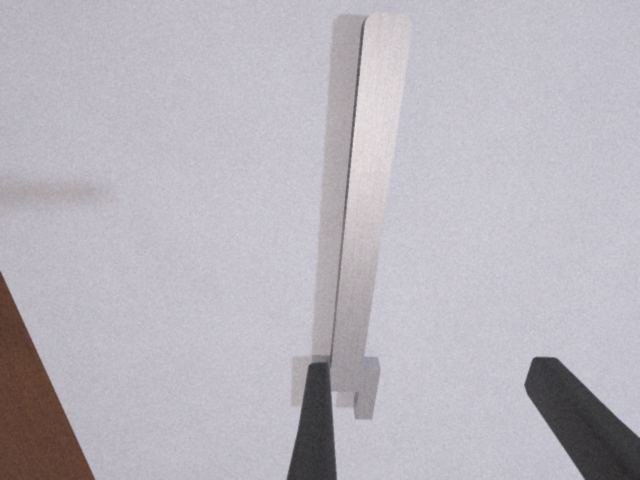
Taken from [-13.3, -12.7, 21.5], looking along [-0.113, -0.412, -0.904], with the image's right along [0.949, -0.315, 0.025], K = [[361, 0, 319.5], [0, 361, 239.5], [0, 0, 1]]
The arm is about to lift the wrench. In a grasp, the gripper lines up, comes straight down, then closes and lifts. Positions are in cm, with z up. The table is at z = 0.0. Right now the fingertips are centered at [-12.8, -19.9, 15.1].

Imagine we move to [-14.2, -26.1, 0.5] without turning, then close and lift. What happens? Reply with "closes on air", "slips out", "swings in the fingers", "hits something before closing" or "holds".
holds

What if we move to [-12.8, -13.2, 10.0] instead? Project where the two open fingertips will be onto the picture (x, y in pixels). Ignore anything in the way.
[251, 81] and [415, 80]

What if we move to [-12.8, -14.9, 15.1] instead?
[246, 185] and [507, 181]

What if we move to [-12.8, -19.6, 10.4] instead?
[320, 269] and [455, 266]

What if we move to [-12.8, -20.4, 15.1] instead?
[335, 390] and [529, 385]

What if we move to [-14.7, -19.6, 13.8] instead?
[258, 351] and [431, 347]

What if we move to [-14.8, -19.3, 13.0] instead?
[255, 325] and [419, 322]

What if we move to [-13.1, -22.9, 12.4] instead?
[342, 380] and [481, 376]
